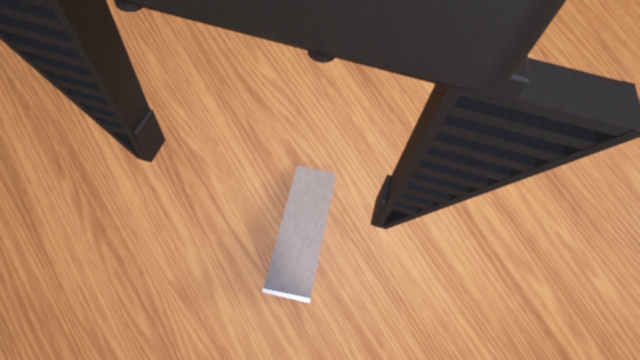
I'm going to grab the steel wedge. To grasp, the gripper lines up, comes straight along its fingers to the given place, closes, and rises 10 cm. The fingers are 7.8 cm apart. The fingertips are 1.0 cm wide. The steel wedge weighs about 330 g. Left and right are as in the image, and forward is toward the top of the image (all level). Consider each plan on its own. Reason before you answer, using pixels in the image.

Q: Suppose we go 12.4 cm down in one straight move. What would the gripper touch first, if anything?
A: Path of the gripper's tip: (264, 181) to (290, 218)
Height above the table: 13.8 cm to 1.4 cm
Nothing is in the way.
Answer: Nothing

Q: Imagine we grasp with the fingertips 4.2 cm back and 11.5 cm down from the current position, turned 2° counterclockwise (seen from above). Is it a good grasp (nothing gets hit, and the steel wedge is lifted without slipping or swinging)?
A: Open fingertips: (228, 268) and (348, 299)
Their height above the table: 2.3 cm
Way in: clear.
The fingers overlap it by 0.5 cm from their tips.
Width at the pads: 2.8 cm
Once gripped, the pads press on it head-on.
Weight: about 330 g
Center of mass: (299, 245)
The pads can hold that.
Answer: Yes

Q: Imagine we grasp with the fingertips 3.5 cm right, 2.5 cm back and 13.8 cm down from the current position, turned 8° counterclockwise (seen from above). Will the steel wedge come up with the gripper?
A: Open fingertips: (286, 249) and (398, 265)
Their height above the table: 0.1 cm
Way in: a finger hits the steel wedge at (279, 229).
Answer: No

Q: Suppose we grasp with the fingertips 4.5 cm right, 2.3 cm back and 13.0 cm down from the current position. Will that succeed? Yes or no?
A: Open fingertips: (302, 237) and (414, 269)
Their height above the table: 0.8 cm
Way in: a finger hits the steel wedge at (305, 225).
Answer: No

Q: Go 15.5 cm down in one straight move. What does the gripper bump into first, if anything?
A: Path of the gripper's tip: (264, 181) to (293, 223)
Height above the table: 13.8 cm to -1.7 cm
After 13.7 cm, a finger hits the table at (237, 198).
Answer: The table
